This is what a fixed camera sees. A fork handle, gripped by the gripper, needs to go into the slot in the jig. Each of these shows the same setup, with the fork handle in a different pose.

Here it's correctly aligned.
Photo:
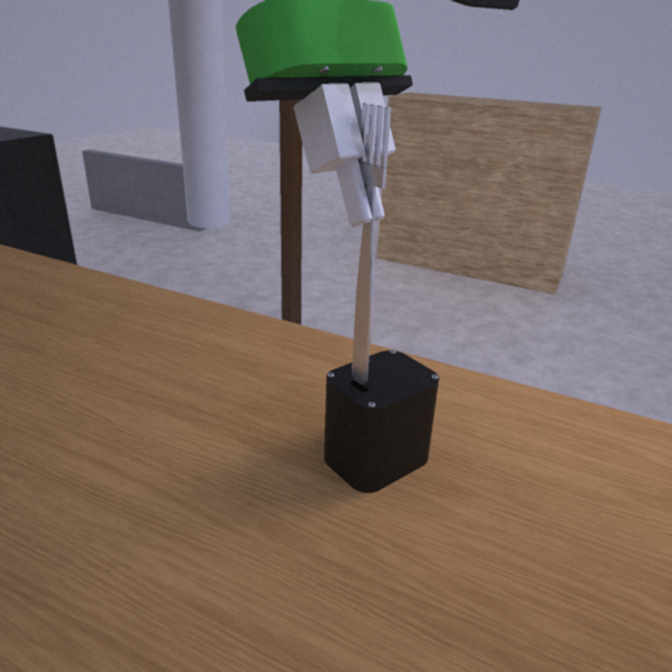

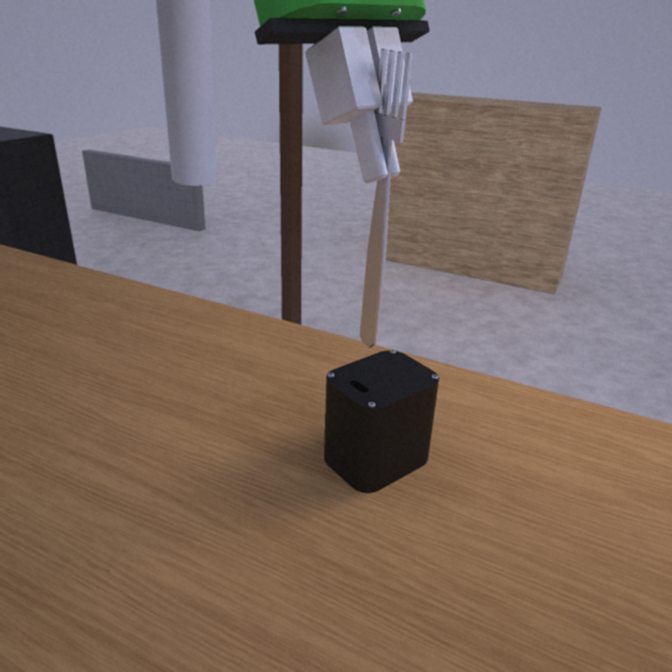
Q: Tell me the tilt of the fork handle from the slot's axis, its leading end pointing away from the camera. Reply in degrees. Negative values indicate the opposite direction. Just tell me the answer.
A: 4

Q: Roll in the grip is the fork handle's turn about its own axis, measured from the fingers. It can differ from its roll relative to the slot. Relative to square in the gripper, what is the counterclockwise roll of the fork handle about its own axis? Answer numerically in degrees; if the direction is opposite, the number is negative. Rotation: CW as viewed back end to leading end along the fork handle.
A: 0

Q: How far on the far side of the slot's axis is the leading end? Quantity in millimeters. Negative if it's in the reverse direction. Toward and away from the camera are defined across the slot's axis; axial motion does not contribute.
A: 3.2

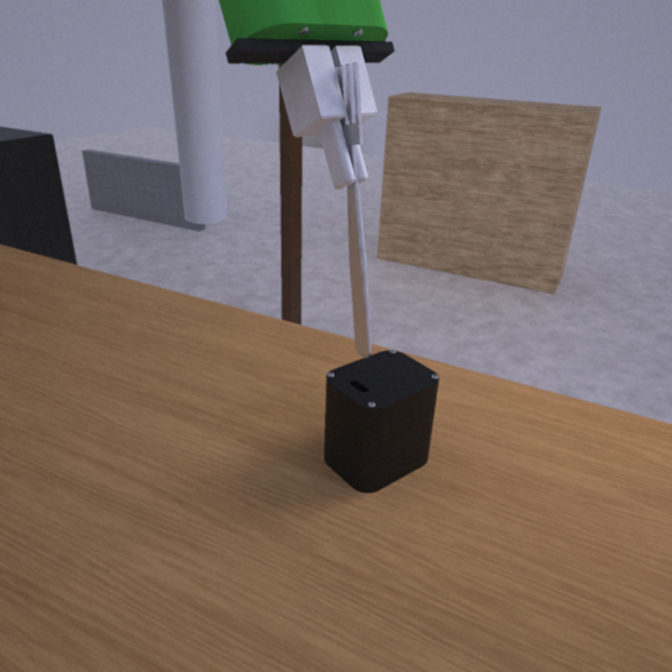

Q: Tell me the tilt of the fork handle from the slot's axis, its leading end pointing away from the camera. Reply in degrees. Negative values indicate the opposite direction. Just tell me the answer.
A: -8

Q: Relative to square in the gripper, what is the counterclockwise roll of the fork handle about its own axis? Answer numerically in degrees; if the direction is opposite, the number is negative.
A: 0

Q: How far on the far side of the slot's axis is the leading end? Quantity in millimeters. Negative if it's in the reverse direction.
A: -1.3
